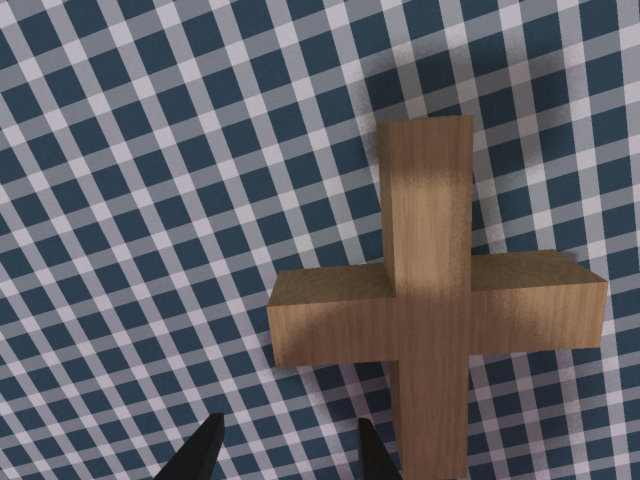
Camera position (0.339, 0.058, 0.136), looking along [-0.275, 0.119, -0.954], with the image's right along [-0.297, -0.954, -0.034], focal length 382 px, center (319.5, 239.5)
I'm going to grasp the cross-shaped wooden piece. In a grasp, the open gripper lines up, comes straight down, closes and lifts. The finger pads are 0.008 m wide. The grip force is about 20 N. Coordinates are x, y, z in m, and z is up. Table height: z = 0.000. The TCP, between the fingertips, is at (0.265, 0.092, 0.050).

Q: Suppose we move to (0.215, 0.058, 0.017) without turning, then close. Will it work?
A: Yes.

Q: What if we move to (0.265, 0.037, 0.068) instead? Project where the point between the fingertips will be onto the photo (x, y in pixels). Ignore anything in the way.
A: (524, 434)

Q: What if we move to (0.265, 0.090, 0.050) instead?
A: (298, 423)
